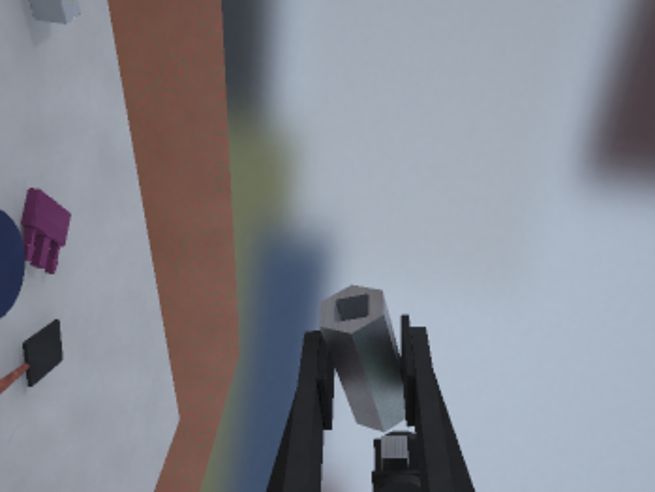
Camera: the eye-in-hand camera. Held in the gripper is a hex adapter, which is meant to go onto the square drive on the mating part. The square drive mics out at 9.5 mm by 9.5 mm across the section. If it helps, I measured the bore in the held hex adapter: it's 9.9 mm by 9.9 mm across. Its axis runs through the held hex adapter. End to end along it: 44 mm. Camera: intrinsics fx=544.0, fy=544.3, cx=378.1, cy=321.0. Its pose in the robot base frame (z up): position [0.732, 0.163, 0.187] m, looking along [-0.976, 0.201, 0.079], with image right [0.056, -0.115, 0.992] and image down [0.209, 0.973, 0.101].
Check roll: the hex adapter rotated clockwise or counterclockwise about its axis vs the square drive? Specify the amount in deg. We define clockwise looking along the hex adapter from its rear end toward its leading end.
Counterclockwise, 3°
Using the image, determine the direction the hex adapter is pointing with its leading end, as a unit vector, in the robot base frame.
[-0.48, 0.82, 0.33]
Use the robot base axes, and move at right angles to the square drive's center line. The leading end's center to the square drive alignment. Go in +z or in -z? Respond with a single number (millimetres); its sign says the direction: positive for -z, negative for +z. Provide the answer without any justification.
-3.3
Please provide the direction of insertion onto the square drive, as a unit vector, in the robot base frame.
[-0.48, 0.86, 0.16]
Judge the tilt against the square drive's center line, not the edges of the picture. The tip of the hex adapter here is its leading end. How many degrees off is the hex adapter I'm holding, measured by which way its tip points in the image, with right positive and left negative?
10°
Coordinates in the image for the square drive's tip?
(394, 446)
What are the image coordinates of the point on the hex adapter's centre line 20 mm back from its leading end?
(370, 366)
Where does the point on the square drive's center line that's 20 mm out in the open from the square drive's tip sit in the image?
(393, 410)
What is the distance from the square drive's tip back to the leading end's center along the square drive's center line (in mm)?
20.6 mm
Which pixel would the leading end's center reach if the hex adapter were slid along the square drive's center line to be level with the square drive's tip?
(384, 444)
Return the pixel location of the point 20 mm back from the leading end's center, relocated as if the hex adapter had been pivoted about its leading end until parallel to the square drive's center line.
(382, 364)
